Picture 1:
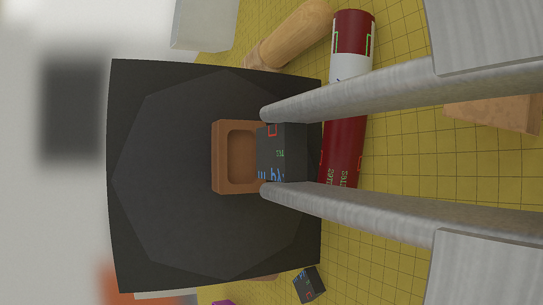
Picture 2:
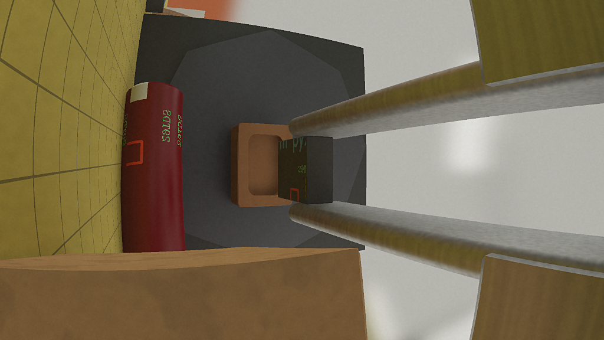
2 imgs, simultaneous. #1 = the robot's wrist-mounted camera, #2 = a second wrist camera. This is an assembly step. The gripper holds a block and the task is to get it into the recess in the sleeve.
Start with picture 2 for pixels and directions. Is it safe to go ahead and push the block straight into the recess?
Yes. It's lined up and straight, so guide it straight in.
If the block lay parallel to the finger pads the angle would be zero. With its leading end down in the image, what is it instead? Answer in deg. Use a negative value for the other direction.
-1
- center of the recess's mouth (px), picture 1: (243, 156)
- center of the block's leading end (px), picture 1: (266, 152)
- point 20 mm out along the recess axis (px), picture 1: (258, 157)
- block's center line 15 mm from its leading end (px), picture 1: (283, 152)
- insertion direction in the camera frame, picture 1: [-0.45, 0.00, 0.89]
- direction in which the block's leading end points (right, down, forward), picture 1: [-0.45, 0.01, 0.89]
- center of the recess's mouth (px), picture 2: (265, 165)
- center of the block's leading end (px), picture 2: (289, 169)
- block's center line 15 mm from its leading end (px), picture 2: (306, 169)
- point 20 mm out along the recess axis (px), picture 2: (282, 164)
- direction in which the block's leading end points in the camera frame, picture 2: [-0.44, -0.01, 0.90]
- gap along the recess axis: 28 mm
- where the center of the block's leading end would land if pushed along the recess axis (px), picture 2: (265, 169)
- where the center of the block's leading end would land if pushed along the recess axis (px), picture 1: (243, 153)
